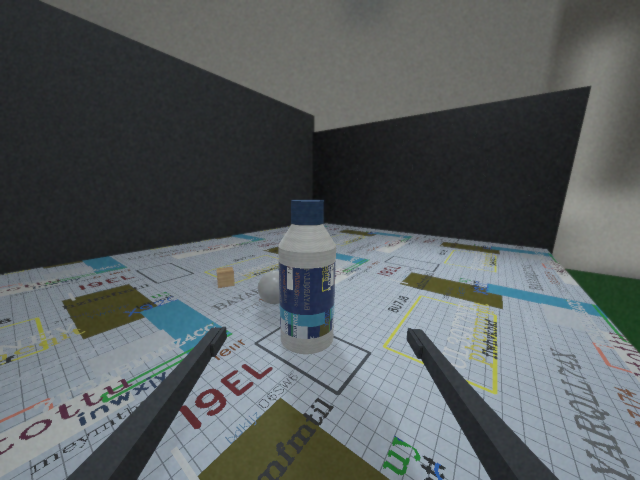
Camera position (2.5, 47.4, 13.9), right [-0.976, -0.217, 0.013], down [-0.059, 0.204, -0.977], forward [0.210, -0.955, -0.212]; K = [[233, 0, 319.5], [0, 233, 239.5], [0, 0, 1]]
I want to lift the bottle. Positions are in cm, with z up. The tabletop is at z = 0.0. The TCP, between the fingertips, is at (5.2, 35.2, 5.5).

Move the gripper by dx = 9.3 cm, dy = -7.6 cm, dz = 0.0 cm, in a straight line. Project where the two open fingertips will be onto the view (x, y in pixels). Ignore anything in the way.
(189, 274) and (297, 275)

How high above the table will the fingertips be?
5.5 cm

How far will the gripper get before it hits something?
About 7.6 cm

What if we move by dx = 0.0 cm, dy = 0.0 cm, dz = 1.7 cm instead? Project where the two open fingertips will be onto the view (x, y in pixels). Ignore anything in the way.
(224, 306) and (409, 307)

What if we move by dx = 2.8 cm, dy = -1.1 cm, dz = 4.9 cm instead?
(191, 245) and (364, 247)

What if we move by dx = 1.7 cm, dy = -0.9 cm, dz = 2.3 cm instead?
(208, 287) and (380, 288)

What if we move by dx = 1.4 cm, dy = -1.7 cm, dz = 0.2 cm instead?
(223, 311) and (382, 313)

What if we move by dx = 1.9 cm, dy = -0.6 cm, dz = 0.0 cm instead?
(206, 322) and (373, 323)

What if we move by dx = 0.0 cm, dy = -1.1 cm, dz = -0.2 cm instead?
(237, 324) and (404, 325)

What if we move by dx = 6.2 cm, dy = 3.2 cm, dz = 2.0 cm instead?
(76, 316) and (291, 318)
